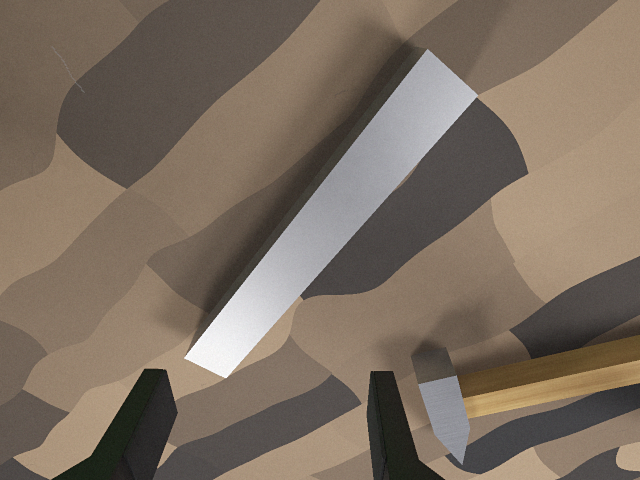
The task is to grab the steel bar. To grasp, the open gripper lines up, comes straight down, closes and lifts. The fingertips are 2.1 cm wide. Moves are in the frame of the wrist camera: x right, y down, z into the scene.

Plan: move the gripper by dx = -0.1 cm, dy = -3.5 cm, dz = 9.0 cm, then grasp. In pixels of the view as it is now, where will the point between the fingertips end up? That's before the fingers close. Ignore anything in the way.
(289, 265)

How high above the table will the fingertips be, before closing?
2.3 cm

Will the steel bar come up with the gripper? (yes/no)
no

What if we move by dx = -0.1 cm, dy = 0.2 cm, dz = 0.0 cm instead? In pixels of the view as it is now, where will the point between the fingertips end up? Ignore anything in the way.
(265, 399)

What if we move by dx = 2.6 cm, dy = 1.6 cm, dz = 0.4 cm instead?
(348, 437)

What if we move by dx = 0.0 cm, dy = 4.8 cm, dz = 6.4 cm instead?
(287, 438)
